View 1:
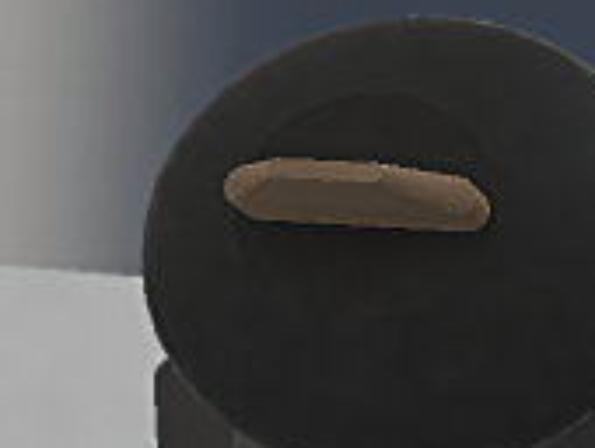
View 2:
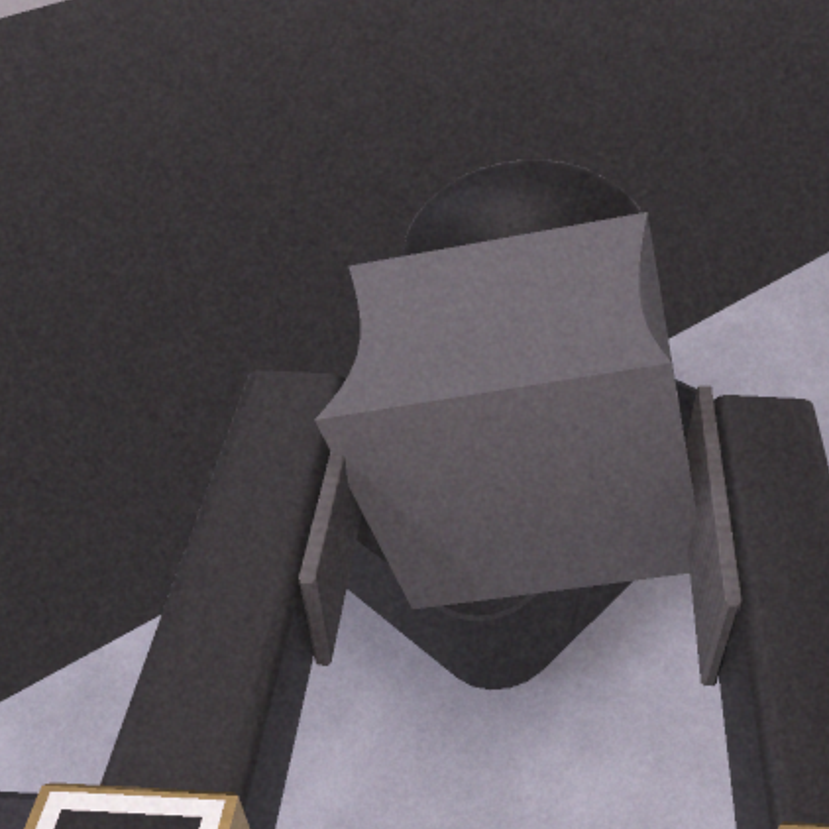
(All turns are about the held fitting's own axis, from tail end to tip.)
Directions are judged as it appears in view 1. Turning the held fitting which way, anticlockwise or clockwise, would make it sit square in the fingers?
anticlockwise

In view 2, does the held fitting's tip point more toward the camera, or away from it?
away
